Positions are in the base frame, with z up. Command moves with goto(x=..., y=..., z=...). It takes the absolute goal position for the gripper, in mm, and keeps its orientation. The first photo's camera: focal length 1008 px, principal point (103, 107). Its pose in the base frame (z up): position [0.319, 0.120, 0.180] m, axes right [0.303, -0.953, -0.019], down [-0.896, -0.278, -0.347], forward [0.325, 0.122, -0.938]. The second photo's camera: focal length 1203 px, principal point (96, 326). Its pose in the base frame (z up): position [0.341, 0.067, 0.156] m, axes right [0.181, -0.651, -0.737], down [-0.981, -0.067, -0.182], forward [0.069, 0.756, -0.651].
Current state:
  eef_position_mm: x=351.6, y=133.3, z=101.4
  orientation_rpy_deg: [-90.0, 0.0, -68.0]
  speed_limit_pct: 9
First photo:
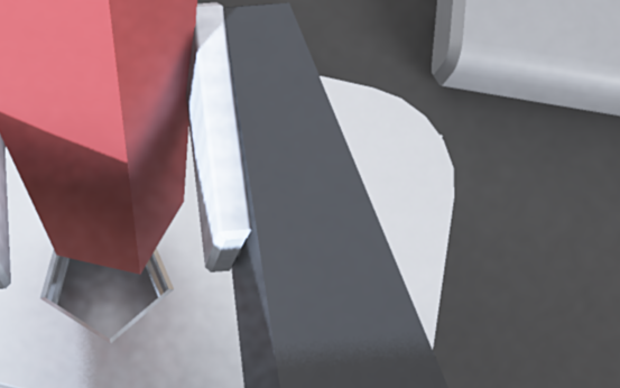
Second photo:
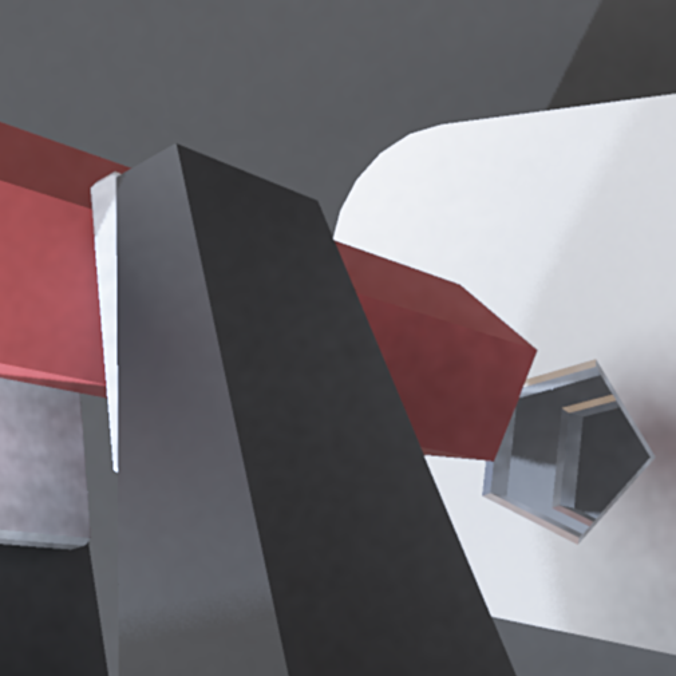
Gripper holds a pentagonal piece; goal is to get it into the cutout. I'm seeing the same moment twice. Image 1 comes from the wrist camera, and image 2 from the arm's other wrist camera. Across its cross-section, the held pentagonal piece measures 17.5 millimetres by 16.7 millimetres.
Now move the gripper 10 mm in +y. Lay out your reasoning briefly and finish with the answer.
Now at x=351.6, y=133.3, z=101.4
Move by x=0.0, y=10.0, z=0.0
x: 351.6 + 0.0 = 351.6
y: 133.3 + 10.0 = 143.3
z: 101.4 + 0.0 = 101.4
Answer: goto(x=351.6, y=143.3, z=101.4)

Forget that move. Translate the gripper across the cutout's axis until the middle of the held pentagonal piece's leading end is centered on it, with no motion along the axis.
goto(x=347.5, y=133.3, z=101.4)
